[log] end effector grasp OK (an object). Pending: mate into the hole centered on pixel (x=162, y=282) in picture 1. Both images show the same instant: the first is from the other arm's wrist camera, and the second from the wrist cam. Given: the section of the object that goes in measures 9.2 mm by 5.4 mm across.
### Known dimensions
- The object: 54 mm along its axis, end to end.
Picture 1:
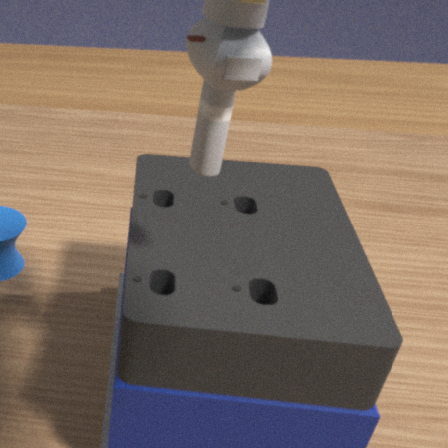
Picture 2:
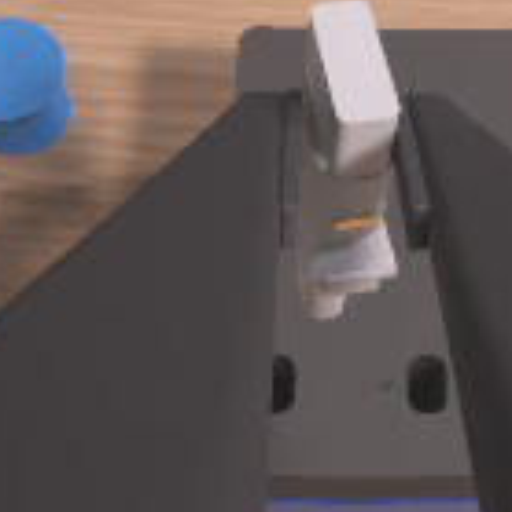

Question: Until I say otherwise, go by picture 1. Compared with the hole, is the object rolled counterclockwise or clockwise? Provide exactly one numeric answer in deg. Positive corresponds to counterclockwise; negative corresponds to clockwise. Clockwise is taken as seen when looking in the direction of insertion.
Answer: 12

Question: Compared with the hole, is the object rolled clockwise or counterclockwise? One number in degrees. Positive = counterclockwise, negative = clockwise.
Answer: 12

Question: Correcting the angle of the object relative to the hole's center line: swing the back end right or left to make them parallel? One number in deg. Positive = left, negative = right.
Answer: 1

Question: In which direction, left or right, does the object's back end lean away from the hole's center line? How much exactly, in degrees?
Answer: Right, 1 degree

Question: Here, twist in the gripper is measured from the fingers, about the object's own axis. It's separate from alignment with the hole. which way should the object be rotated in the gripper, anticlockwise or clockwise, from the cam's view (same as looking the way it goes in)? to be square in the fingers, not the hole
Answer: clockwise

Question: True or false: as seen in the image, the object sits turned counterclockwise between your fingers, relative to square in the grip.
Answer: True

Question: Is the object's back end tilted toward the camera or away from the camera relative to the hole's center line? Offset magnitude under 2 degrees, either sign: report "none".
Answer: Away

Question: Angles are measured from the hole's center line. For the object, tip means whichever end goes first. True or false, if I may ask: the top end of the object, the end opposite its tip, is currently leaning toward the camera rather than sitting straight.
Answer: False

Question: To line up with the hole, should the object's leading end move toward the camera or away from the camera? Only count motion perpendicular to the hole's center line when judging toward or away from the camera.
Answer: Toward

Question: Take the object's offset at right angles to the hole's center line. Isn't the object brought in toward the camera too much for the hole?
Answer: No
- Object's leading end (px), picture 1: [204, 168]
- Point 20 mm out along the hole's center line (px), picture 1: [172, 208]
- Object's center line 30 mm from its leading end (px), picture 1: [231, 21]
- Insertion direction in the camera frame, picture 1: [-0.02, 0.81, 0.59]
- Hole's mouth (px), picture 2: [275, 383]
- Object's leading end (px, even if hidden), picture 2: [319, 291]
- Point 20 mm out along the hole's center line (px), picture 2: [274, 344]
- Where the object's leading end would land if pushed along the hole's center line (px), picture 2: [314, 350]
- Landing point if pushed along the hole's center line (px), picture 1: [187, 270]
